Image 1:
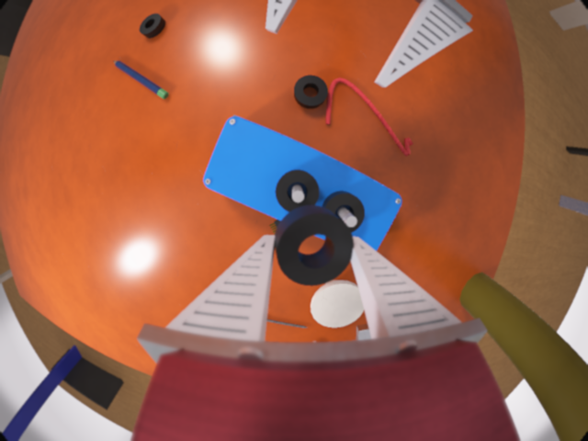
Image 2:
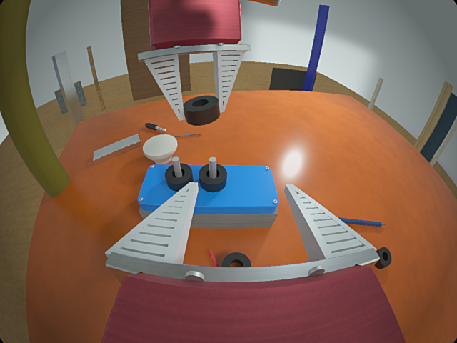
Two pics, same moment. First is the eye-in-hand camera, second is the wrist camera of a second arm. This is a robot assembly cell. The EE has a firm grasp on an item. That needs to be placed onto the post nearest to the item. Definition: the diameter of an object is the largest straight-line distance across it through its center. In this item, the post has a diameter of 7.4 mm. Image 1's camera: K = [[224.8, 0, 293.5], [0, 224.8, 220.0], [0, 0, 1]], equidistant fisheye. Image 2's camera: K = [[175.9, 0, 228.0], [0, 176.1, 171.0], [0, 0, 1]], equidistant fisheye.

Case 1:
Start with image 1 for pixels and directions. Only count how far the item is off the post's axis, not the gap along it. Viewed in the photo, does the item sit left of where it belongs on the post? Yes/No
No

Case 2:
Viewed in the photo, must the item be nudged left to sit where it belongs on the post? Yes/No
Yes

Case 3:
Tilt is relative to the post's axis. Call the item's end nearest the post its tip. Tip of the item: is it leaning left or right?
Left.

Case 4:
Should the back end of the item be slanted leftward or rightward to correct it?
It should be slanted leftward.

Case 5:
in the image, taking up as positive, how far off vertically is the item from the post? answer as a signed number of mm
-12.4 mm

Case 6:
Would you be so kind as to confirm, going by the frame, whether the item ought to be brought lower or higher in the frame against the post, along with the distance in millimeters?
Higher, 12.4 mm
